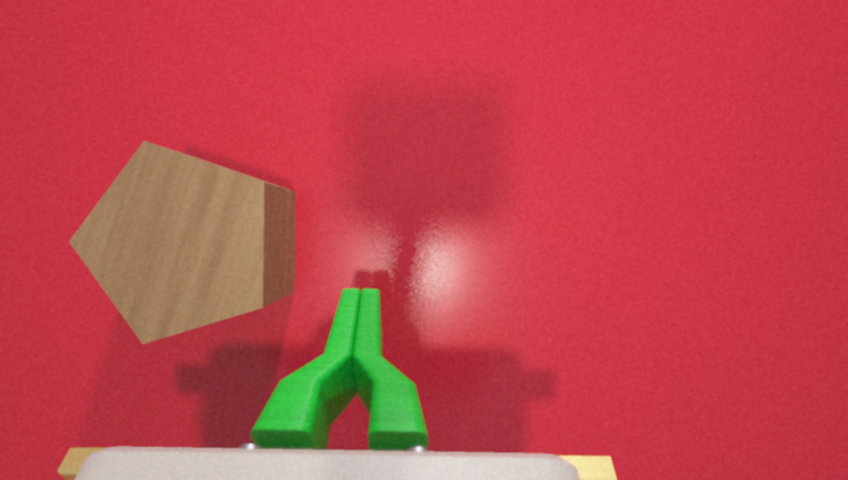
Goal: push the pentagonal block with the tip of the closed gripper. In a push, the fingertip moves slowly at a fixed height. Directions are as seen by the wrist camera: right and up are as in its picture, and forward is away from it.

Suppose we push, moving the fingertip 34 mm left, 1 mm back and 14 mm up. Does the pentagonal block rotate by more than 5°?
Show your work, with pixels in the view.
The push goes from [363, 312] to [247, 267].
In the view, it goes mostly left.
The center of mass is at [204, 241]. Projected to the push's height, it's at [190, 242].
The push's line passes through the center of mass.
Pushing left, through the center of mass, slides it with almost no turn.
Answer: No

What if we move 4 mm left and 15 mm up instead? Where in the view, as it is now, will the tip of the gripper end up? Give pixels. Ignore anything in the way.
[350, 263]

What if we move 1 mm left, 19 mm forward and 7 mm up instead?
[368, 284]

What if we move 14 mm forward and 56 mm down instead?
[368, 476]

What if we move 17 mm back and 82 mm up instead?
[354, 10]

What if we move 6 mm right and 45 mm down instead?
[382, 463]
